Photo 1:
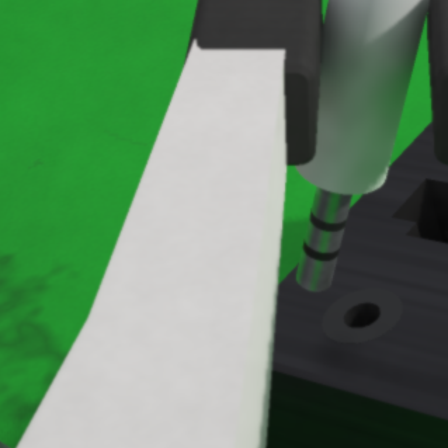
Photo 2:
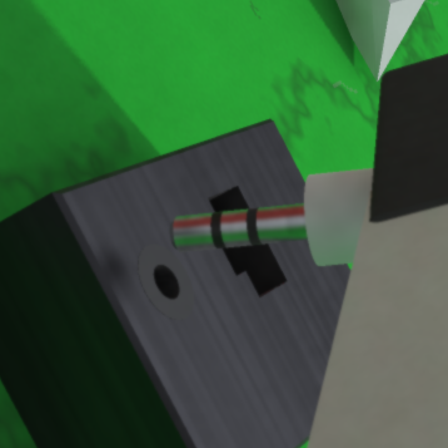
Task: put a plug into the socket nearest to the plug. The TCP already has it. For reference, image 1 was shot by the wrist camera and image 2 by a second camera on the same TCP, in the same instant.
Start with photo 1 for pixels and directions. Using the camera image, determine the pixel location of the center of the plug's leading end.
(312, 284)
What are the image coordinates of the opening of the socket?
(362, 315)
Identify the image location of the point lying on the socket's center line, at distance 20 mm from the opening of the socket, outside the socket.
(311, 147)
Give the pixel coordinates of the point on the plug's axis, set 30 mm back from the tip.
(374, 19)
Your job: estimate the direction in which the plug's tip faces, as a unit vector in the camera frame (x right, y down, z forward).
[-0.20, 0.88, 0.44]
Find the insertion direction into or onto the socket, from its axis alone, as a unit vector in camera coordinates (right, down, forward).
[0.23, 0.87, 0.43]
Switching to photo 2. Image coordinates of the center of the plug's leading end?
(173, 234)
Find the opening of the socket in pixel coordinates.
(166, 282)
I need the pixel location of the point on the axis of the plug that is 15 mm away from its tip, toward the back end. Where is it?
(325, 219)
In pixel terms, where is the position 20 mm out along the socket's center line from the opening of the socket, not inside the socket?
(327, 199)
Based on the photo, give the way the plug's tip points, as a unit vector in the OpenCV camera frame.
[-0.99, 0.10, 0.09]
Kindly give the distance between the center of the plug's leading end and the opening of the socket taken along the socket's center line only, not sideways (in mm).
4.3 mm
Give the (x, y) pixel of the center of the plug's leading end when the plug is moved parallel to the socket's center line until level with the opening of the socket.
(140, 252)
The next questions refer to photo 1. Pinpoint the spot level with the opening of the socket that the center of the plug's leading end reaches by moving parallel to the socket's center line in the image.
(323, 318)
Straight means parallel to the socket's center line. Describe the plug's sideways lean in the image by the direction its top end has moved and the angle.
Right, 24.4°
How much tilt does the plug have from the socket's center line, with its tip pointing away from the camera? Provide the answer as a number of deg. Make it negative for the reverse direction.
6.0
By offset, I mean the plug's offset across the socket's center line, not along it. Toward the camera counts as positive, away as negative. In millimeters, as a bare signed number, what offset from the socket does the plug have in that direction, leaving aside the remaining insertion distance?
-1.6
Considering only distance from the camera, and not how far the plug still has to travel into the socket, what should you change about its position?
Move it closer to the camera
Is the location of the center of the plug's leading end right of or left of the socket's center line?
Left
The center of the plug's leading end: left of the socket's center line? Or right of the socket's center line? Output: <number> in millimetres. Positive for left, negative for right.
3.7
